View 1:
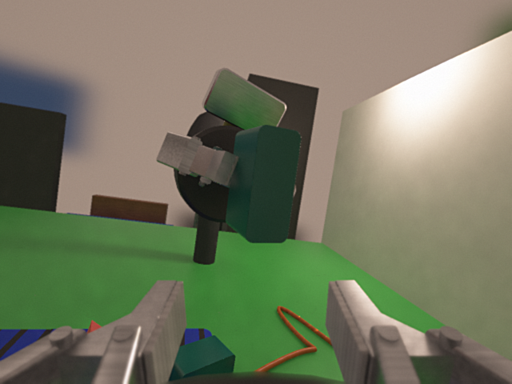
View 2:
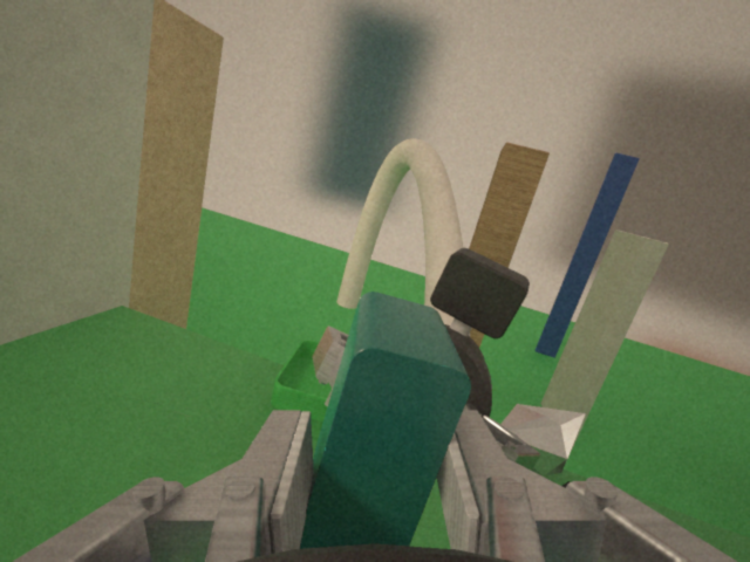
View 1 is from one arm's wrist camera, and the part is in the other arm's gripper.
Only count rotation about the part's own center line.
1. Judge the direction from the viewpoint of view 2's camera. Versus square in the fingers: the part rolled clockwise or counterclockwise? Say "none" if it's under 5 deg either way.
clockwise
